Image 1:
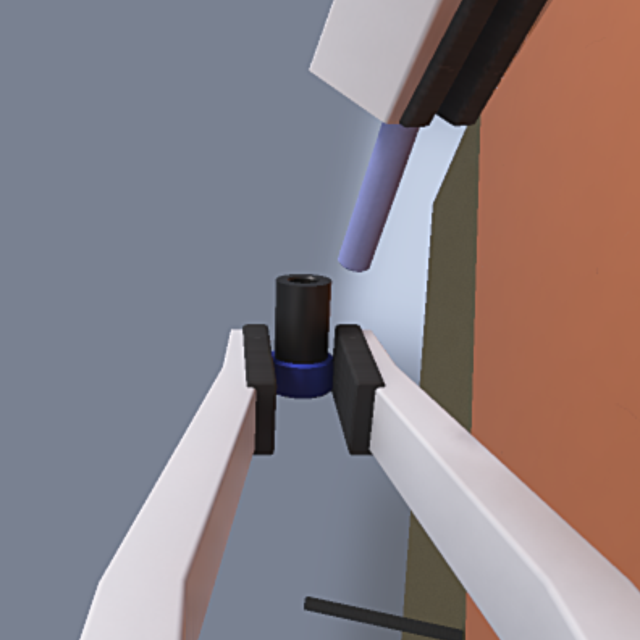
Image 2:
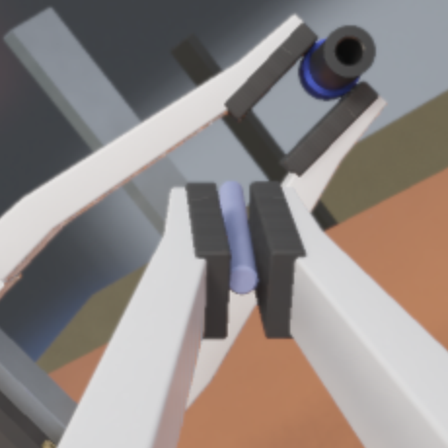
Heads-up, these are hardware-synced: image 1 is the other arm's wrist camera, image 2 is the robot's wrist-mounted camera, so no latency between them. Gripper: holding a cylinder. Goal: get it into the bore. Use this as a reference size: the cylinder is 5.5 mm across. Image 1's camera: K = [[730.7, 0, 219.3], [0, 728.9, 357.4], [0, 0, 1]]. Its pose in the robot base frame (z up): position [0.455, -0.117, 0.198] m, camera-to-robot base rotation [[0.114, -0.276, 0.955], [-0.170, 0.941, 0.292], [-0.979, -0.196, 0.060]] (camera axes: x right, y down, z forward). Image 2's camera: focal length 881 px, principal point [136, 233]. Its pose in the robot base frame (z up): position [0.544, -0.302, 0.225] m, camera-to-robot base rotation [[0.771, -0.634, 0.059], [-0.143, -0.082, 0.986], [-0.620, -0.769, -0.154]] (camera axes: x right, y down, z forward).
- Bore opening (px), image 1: [303, 279]
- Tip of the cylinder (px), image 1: [353, 265]
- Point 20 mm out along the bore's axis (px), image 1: [306, 193]
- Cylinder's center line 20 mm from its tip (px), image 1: [391, 151]
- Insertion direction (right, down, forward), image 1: [0.00, 0.95, 0.32]
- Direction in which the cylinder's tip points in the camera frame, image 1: [-0.19, 0.79, 0.58]
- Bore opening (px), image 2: [349, 51]
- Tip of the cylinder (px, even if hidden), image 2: [231, 191]
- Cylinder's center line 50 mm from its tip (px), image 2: [240, 268]
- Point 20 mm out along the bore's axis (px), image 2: [371, 31]
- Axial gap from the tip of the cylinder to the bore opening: 13.3 mm
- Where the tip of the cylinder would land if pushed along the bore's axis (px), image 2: [225, 194]
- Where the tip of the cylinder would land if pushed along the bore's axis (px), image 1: [348, 340]
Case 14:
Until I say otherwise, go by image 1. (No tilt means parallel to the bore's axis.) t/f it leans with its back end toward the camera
true
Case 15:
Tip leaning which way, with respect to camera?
Away from the camera.
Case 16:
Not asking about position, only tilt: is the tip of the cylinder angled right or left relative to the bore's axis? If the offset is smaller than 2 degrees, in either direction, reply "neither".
Left
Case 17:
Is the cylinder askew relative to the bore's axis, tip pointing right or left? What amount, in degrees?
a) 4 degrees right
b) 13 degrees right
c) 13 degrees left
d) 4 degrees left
c
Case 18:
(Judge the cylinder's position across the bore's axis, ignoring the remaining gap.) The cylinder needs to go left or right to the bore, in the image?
Left
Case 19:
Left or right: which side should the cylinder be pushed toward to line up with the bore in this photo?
left
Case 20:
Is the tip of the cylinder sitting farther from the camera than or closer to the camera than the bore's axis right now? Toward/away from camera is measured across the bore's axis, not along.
Closer
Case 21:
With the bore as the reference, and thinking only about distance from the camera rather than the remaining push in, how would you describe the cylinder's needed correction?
Further from the camera
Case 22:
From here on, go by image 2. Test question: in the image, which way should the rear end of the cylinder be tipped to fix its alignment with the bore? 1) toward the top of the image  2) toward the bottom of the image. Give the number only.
1
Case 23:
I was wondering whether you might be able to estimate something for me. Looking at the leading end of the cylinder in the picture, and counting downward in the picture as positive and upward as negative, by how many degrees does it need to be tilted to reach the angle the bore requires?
+20°
